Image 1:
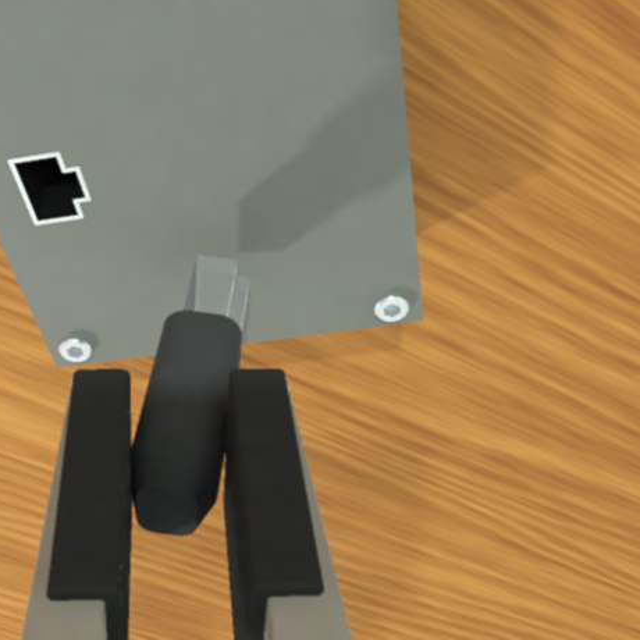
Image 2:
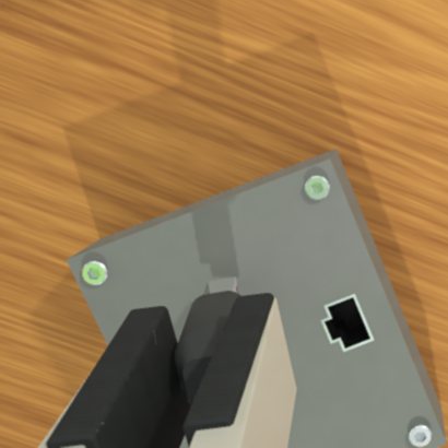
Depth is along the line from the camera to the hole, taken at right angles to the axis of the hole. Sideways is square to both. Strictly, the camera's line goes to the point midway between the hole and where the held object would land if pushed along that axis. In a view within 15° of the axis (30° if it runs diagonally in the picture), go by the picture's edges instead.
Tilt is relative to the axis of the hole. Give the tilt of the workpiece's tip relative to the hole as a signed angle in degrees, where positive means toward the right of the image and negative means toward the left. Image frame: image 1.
+7°

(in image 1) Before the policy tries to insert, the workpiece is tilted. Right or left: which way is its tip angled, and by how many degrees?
Right, 7 degrees

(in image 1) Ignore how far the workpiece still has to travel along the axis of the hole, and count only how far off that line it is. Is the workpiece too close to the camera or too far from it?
Too far

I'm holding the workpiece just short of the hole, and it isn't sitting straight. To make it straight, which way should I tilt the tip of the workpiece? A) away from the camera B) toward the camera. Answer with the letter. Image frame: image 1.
B

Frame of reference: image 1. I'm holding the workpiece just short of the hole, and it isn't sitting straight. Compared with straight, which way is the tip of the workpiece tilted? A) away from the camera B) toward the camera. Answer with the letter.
A

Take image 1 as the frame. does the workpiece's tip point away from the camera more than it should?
yes

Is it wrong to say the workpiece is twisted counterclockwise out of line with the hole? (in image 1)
Yes

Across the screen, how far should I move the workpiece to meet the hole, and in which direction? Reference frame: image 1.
29 mm to the left

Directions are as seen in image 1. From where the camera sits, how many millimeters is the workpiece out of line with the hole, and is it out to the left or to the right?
29 mm, to the right

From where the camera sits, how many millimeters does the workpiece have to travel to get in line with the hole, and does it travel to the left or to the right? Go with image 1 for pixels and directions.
29 mm, to the left
